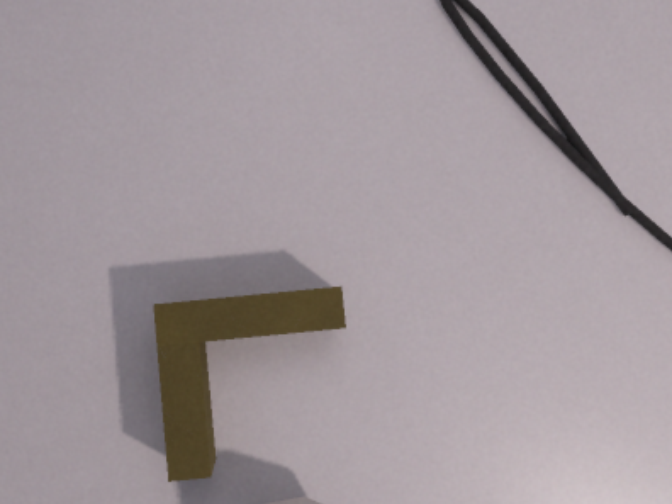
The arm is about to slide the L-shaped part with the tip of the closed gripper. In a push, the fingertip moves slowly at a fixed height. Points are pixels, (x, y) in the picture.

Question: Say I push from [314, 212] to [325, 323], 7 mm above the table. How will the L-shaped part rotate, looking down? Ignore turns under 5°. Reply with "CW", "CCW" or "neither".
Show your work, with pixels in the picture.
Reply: In the picture, it goes mostly down.
The center of mass is at [224, 352].
The push's line passes right of the center of mass.
Pushing down, right of the center of mass, turns it clockwise.
Answer: CW
